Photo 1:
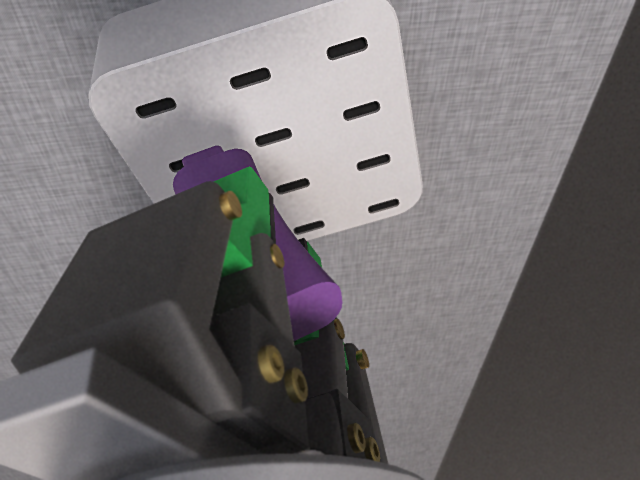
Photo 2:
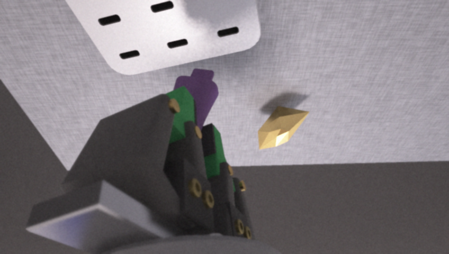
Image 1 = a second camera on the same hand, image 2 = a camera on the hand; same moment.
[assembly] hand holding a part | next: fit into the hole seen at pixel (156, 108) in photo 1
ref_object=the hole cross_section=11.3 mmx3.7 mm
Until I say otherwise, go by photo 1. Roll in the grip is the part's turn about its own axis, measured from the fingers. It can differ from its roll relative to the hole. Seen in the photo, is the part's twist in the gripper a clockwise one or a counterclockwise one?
It's a clockwise twist.
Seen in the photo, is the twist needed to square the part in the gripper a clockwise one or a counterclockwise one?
It's a counterclockwise twist.
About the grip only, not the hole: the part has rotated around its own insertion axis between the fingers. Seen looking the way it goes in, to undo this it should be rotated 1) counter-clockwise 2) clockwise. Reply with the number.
1
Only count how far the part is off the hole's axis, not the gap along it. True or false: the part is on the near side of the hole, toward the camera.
True
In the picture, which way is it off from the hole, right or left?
right
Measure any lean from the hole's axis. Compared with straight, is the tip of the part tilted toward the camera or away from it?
The tip is tilted 7° away from the camera.
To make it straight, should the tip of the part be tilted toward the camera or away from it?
The tip should be tilted 7° toward the camera.
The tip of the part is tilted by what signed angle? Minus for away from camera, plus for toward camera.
-7°
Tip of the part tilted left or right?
Left
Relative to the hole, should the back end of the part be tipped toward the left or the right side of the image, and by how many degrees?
Toward the left side, 16 degrees
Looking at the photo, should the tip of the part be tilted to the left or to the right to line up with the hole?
To the right.
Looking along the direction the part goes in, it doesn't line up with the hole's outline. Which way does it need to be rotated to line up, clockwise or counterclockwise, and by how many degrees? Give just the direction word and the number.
counterclockwise 9
